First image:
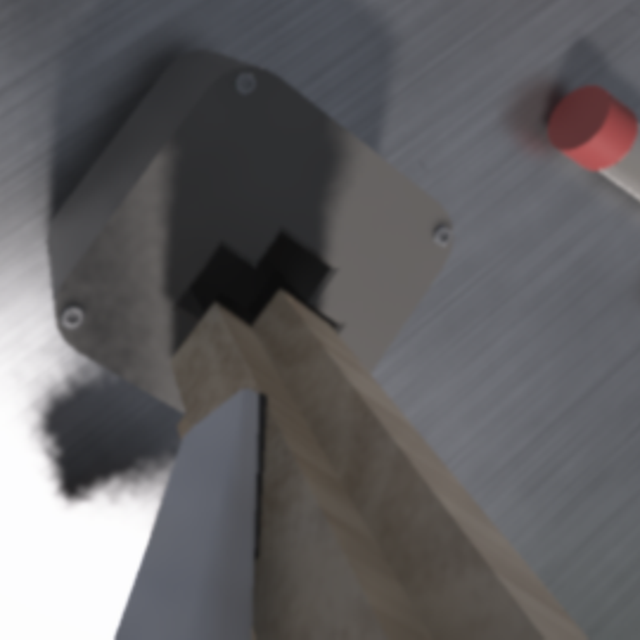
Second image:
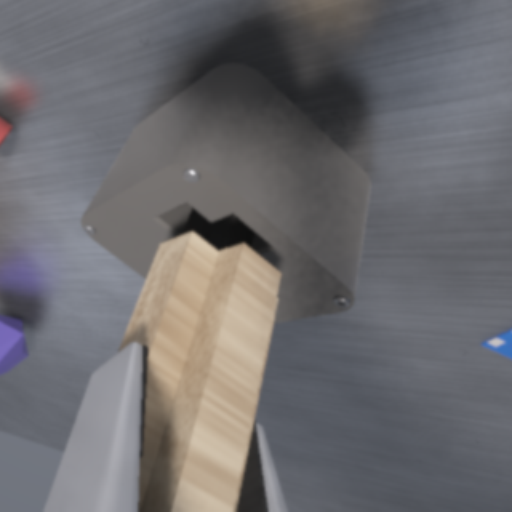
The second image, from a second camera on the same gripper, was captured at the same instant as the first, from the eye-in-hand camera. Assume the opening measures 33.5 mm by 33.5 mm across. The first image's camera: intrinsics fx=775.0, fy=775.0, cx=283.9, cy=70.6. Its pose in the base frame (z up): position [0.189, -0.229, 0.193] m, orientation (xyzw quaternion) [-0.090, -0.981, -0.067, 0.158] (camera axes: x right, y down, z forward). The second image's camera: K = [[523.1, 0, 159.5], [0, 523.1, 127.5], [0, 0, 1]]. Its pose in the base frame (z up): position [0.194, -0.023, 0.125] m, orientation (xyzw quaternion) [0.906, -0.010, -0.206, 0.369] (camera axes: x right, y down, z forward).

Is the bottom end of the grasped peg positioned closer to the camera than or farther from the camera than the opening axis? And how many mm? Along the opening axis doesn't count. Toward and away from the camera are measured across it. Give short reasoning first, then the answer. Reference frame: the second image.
The second image: leading end at (219, 271), opening at (213, 246)
The first image: leading end at (255, 374), opening at (262, 316)
Let g be the gap along the axis, d the offset away from the second image's camera, and s the offset to the right in the second image
s ≈ 3.9 mm
In the second image it looks 5.5 mm out along the axis: 0.86 g + 0.51 d - 0.01 s = 5.5
In the first image it looks 7.8 mm out along the axis: 0.49 g - 0.67 d - 0.56 s = 7.8
Solving: g = 10.7 mm, d = -7.1 mm
Answer: 7.1 mm closer
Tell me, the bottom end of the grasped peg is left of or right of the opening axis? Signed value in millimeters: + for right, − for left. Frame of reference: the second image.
3.9
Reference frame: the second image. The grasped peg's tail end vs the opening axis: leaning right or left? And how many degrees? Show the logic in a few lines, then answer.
Leading end at (219, 271)
50 mm back along its center line: (158, 479)
If it were straight, that would be at (148, 474)
The difference has a component of 10.3 px right
At about 4.95 px/mm, that's 10.3 / 4.95 = 2.1 mm
Its tail end leans asin(2.1 / 50) = 2° that way, so its leading end points left
Answer: 2 deg right
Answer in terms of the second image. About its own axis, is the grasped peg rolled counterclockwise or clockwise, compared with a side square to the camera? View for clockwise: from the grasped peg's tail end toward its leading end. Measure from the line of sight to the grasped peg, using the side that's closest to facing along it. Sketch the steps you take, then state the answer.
Across its leading end, its midline runs from (175, 237) to (260, 302)
Square to the camera, that would run from (162, 252) to (278, 291)
So it's rolled about 36° clockwise
Answer: Clockwise
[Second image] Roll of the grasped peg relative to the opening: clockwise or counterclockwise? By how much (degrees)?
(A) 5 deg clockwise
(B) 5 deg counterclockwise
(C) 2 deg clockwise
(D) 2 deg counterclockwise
C
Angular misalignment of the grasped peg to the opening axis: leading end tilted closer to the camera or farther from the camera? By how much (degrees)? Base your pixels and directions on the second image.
0 deg
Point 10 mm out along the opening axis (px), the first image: (277, 337)
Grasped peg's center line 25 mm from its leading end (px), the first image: (293, 445)
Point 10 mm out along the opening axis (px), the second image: (202, 275)
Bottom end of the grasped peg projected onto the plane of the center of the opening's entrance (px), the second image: (230, 238)
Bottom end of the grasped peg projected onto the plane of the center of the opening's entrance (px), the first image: (240, 350)
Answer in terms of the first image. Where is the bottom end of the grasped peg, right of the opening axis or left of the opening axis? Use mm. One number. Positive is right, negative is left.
-4.7
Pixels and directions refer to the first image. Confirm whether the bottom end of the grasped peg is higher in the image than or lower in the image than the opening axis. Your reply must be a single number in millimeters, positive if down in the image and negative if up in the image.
6.6
